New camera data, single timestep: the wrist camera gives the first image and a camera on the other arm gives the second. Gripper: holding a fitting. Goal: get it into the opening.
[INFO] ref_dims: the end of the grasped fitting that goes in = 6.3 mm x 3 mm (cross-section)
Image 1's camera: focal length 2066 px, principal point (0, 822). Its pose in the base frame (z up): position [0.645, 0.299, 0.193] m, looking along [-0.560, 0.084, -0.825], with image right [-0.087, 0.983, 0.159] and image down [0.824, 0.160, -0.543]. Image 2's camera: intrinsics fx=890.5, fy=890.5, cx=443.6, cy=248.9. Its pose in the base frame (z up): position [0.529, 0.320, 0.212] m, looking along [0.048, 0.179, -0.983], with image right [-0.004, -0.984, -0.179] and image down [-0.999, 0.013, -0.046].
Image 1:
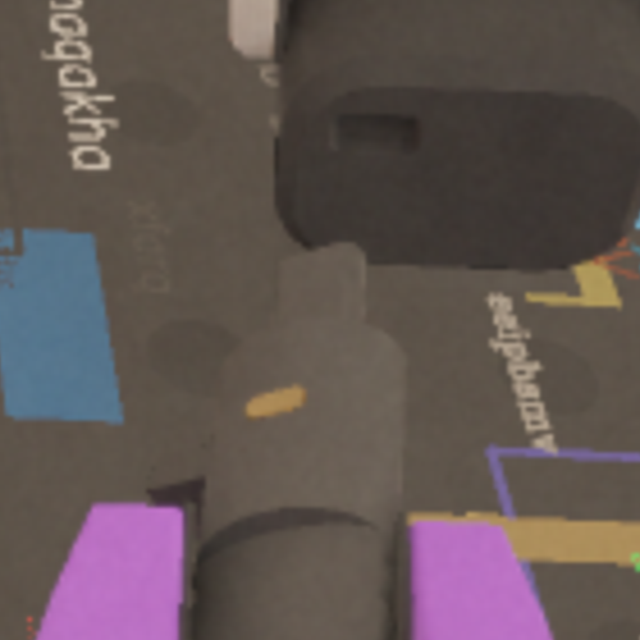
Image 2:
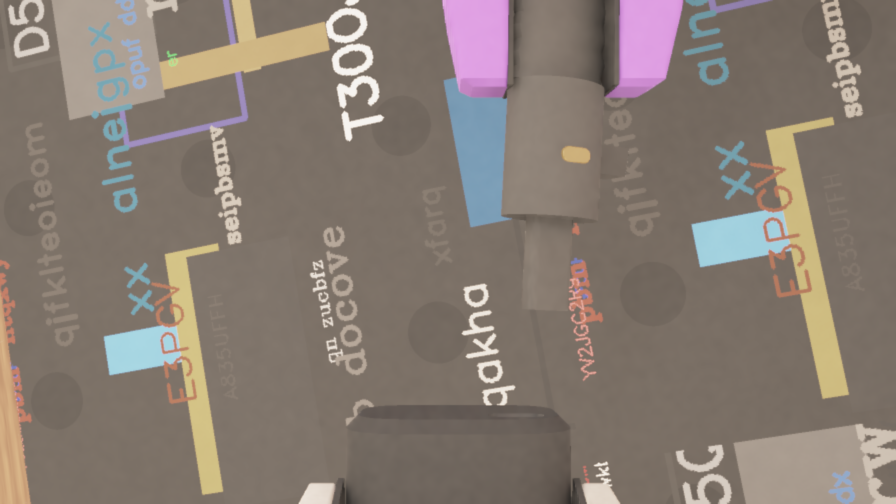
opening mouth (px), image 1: (375, 134)
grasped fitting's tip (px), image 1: (321, 264)
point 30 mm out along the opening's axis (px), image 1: (379, 427)
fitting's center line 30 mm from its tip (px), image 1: (294, 575)
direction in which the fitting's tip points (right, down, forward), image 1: [0.15, -0.82, 0.56]
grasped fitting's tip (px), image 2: (544, 309)
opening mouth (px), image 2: (516, 415)
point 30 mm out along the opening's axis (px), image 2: (514, 181)
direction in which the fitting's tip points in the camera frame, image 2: [-0.06, 1.00, -0.04]
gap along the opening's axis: 13.4 mm
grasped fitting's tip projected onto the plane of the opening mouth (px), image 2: (545, 414)
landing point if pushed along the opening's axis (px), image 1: (322, 142)

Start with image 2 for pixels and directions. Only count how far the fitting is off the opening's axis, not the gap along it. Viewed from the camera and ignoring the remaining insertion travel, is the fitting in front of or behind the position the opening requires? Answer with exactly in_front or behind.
behind

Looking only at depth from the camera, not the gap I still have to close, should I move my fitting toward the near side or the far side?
Toward the near side.

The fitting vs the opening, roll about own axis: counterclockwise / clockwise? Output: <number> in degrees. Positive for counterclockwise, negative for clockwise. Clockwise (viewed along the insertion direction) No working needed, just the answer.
26

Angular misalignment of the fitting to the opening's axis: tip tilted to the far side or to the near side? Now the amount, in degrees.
far side, 1°

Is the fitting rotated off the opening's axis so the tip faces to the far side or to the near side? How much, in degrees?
far side, 1°

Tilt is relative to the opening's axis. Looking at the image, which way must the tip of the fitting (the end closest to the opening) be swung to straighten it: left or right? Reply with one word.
right

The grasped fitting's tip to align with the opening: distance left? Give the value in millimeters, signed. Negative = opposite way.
3.8

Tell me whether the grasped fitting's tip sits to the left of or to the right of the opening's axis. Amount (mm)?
right, 3.8 mm

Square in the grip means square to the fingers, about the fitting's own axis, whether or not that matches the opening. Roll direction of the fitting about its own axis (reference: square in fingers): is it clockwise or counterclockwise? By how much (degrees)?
counterclockwise, 26°

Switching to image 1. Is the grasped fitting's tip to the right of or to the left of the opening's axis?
left
